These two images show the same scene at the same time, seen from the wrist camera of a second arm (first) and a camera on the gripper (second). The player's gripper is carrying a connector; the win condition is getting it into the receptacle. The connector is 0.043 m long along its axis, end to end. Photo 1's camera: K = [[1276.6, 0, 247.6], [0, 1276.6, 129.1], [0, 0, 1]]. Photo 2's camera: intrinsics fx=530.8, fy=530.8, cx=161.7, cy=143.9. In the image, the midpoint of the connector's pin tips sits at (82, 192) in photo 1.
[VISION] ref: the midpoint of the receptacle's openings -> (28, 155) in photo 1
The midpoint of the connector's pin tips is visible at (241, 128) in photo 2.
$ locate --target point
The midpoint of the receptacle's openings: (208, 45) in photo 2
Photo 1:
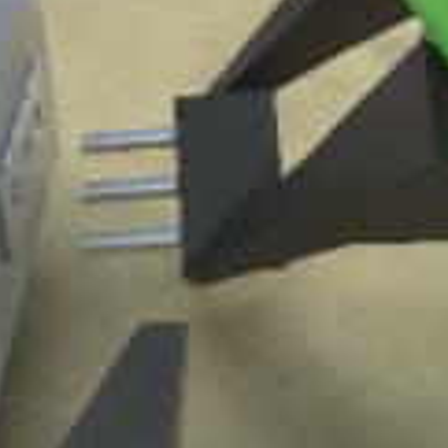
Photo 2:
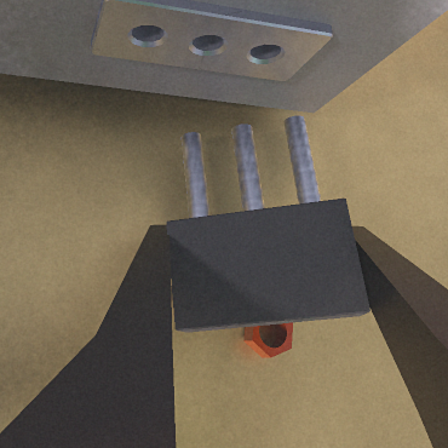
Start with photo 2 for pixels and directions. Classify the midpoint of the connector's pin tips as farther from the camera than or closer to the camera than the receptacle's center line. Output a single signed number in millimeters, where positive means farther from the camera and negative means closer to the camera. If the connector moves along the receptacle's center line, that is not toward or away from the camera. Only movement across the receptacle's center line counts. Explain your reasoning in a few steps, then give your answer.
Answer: Photo 2: leading end at (241, 128), receptacle at (208, 45)
Photo 1: leading end at (82, 192), receptacle at (28, 155)
Let g be the gap along the axis, d the offset away from photo 2's camera, and s the offset to the right in photo 2
s ≈ 6.2 mm
In photo 2 it looks 19.2 mm out along the axis: 0.85 g + 0.52 d - 0.02 s = 19.2
In photo 1 it looks 8.2 mm across the axis (down is positive): 0.51 d - 0.86 s = 8.2
Solving: g = 6.5 mm, d = 26.5 mm
=> 26.5
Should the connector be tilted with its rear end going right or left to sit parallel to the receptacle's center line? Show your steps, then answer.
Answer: Leading end at (241, 128)
30 mm back along its center line: (261, 257)
If it were straight, that would be at (248, 258)
The difference has a component of 12.5 px right
At about 4.78 px/mm, that's 12.5 / 4.78 = 2.6 mm
Its rear end leans asin(2.6 / 30) = 5° that way, so its leading end points left
=> left
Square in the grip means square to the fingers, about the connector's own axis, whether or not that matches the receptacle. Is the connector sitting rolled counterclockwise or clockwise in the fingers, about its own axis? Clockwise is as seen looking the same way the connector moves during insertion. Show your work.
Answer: Across its leading end, its midline runs from (182, 137) to (303, 118)
Square in the fingers, that would run from (181, 132) to (301, 123)
So it's rolled about 12° counterclockwise
=> counterclockwise
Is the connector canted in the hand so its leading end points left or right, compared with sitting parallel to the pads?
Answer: left
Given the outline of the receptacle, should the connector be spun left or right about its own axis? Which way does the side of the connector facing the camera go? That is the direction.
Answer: right
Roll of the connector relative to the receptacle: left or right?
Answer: left
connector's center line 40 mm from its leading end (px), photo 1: (266, 179)
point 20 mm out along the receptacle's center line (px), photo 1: (129, 155)
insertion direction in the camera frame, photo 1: [-1.00, 0.00, 0.04]
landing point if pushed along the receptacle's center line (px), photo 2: (240, 103)
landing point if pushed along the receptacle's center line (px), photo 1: (53, 192)
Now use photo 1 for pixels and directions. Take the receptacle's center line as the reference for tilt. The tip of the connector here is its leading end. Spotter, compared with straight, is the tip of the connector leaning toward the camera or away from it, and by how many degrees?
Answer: Toward the camera, 2°
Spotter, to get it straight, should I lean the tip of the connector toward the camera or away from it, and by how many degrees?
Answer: Away from the camera, 2°
